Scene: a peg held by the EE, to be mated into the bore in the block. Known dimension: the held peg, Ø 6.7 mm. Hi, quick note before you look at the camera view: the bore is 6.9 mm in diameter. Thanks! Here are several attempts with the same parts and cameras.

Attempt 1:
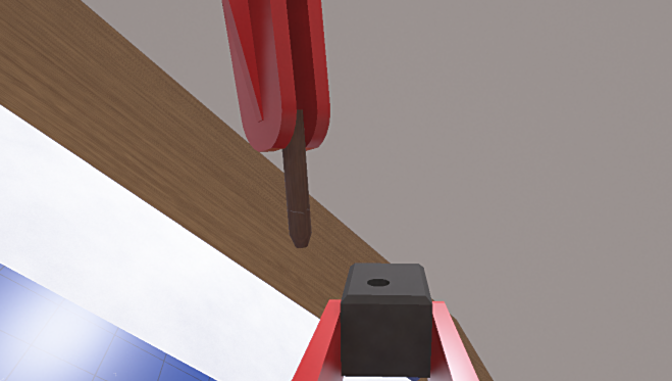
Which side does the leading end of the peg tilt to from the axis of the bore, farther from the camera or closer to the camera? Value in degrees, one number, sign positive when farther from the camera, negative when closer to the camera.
-0.8

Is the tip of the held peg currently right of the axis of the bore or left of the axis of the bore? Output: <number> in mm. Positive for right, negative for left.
-23
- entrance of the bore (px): x=378, y=282

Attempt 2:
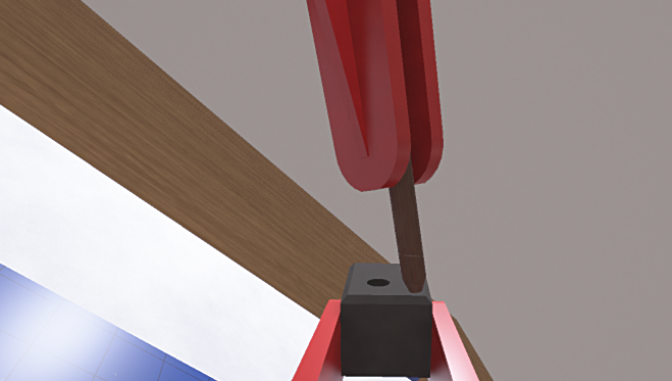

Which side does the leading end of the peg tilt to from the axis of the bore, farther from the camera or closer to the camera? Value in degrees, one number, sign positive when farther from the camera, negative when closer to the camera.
3.2

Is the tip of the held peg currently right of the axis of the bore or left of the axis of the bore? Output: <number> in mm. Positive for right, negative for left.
11
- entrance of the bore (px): x=378, y=282

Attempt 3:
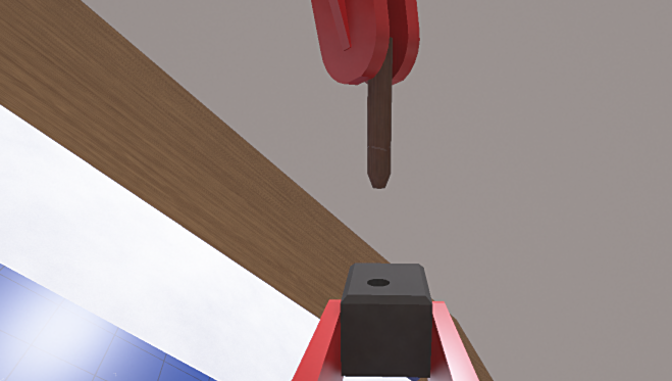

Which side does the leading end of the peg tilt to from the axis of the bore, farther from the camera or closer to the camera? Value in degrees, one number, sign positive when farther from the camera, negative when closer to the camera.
0.0

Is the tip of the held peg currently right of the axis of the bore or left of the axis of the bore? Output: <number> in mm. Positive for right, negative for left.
0
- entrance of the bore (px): x=378, y=282

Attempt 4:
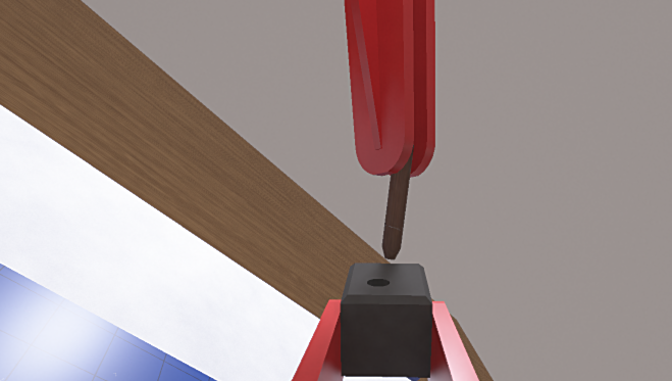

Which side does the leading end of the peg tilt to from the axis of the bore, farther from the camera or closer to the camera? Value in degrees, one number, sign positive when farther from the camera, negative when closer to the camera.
-6.8

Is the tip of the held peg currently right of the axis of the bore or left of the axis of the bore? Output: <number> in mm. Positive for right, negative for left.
4
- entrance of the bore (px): x=378, y=282

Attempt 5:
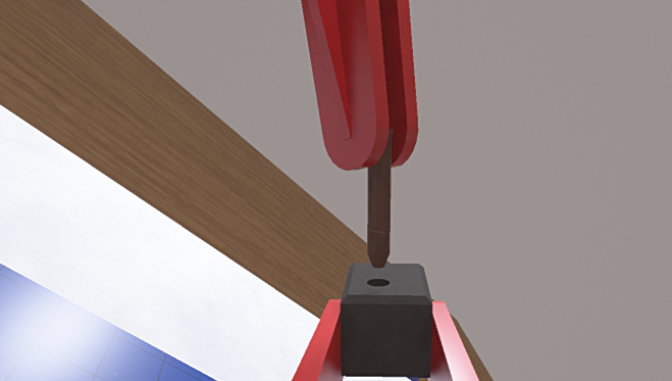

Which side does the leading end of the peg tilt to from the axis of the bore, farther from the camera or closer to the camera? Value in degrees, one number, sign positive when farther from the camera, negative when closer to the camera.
0.1

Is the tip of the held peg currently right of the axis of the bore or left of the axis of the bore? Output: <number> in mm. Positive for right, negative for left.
0
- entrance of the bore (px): x=378, y=282

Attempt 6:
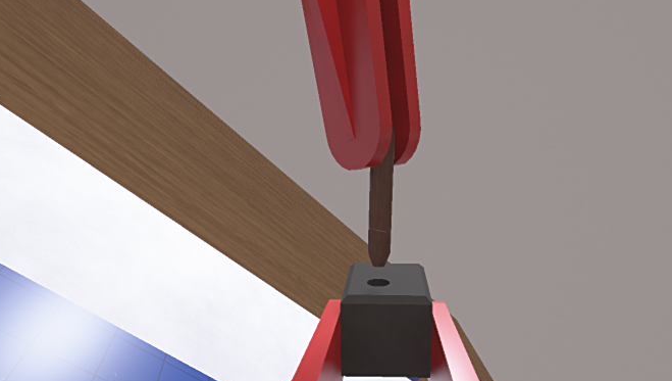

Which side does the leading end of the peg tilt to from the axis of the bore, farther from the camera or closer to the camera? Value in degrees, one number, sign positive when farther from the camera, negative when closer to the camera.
-2.1

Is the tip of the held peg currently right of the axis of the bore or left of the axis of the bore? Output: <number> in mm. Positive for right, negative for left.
0
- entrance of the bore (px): x=378, y=282

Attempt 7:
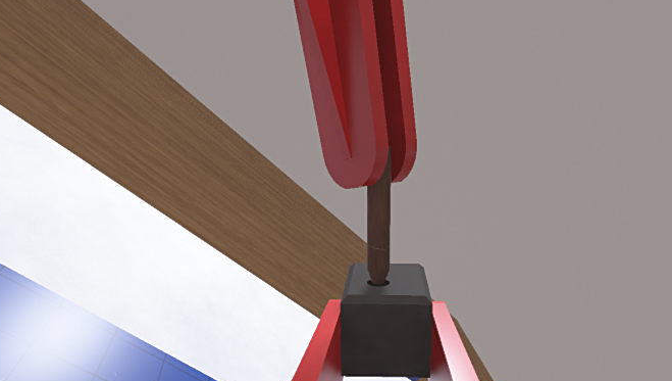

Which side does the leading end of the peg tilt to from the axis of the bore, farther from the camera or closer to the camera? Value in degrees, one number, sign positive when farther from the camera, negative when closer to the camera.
0.0

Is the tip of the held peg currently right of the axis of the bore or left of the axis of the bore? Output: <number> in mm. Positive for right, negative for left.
0
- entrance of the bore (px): x=378, y=282

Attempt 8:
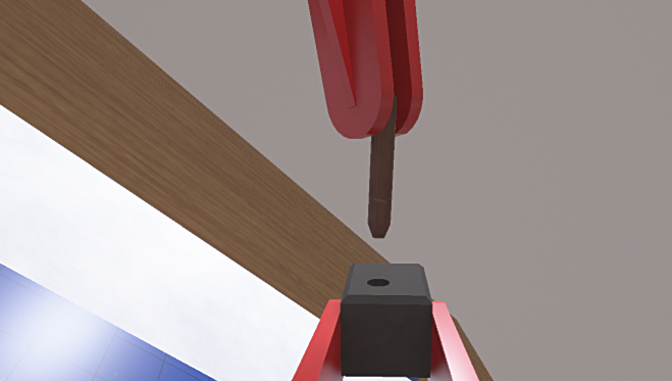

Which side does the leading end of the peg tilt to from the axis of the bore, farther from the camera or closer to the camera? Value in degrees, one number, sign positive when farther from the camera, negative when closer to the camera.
-1.7

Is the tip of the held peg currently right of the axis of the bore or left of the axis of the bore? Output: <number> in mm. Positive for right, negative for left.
0
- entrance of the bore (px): x=378, y=282
